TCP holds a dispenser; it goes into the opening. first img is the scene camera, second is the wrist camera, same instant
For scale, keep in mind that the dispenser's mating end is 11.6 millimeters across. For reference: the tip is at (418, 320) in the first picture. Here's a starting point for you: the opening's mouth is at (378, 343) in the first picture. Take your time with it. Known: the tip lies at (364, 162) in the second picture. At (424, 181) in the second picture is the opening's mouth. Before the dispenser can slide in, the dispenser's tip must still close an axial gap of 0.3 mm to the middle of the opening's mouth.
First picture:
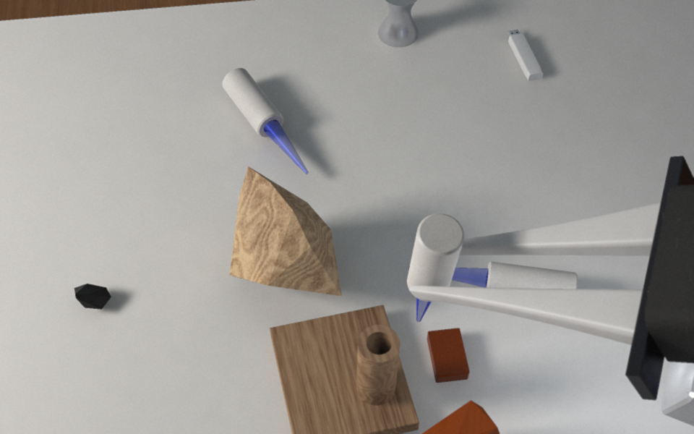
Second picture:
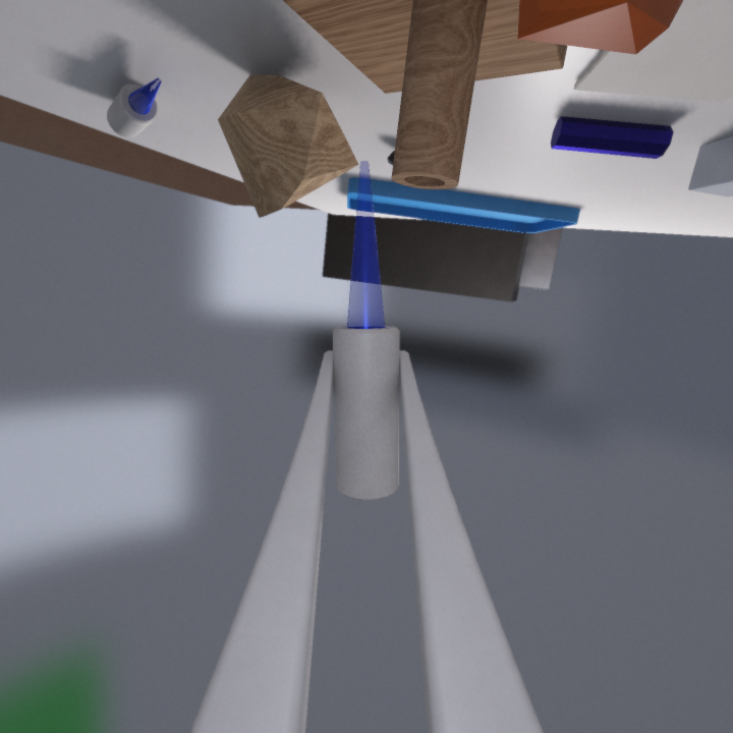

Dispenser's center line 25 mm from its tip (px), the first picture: (423, 300)
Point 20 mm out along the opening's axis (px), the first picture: (380, 323)
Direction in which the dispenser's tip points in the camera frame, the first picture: [-0.03, 0.47, 0.88]
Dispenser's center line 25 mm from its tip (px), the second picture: (365, 252)
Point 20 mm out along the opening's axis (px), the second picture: (415, 245)
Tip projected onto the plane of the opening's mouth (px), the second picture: (364, 160)
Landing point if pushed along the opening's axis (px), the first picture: (418, 320)
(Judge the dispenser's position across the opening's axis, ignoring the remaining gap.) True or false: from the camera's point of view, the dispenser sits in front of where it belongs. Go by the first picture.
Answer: False
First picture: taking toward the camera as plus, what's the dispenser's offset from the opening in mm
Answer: -15.9 mm
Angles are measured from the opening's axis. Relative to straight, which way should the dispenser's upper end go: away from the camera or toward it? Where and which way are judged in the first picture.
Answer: Its upper end should go away from the camera.
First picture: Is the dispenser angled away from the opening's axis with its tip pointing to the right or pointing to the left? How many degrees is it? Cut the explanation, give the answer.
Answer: Left, 2°
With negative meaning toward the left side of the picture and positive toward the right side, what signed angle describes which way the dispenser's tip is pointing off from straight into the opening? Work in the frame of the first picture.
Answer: -2°
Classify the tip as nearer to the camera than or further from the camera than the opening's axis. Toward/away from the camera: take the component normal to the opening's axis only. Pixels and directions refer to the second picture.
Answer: Nearer
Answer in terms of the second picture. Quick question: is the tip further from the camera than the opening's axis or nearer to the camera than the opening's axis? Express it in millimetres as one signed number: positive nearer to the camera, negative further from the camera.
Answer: 16.2
